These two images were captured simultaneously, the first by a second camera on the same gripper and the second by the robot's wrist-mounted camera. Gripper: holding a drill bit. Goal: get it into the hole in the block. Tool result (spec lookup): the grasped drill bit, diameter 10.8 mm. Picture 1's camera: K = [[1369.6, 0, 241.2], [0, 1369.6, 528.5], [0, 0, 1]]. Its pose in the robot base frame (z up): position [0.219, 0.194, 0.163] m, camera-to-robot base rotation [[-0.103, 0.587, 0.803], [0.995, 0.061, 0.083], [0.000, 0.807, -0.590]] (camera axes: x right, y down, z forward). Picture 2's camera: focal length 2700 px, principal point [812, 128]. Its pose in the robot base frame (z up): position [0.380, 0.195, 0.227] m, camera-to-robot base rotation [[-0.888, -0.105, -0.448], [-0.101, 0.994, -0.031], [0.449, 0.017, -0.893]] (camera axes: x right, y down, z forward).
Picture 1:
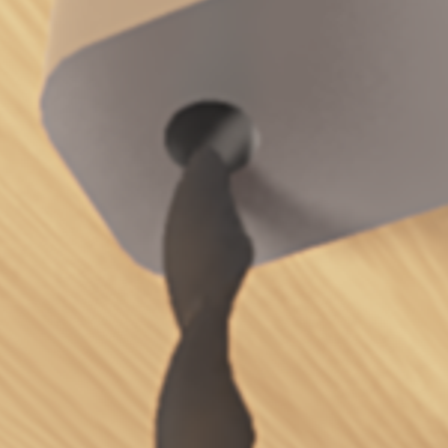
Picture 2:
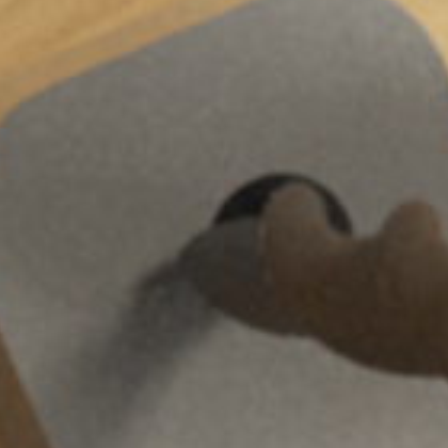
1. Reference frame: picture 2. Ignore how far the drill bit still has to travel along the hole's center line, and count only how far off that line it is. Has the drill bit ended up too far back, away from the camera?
No
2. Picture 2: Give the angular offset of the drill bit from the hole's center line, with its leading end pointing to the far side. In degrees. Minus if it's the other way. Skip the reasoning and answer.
+1
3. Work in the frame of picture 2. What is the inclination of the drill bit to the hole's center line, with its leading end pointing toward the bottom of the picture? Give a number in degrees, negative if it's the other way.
0
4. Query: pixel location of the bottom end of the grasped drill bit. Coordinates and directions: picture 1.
[210, 180]
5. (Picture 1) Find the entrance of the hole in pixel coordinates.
[211, 139]
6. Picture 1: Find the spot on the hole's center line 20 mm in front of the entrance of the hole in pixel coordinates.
[208, 255]
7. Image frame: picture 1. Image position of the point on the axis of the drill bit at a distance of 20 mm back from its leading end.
[208, 301]
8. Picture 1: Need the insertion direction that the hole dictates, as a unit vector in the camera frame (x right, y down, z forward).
[0.00, -0.81, 0.59]
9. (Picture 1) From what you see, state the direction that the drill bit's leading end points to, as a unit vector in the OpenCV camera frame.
[0.00, -0.82, 0.58]
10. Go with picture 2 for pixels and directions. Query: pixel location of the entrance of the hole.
[281, 248]
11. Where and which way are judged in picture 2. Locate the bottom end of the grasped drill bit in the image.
[250, 250]
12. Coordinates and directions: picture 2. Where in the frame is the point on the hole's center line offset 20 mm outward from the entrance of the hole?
[362, 264]
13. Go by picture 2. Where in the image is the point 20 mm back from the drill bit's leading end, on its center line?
[324, 268]
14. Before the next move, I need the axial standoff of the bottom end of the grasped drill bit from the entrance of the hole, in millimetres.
3.5 mm
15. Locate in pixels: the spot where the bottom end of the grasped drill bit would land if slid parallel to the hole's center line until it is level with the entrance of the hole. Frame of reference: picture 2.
[237, 247]
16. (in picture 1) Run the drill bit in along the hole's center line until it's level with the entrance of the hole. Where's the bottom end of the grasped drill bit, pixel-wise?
[210, 162]
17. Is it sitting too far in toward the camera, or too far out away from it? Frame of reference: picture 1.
Too far out away from it
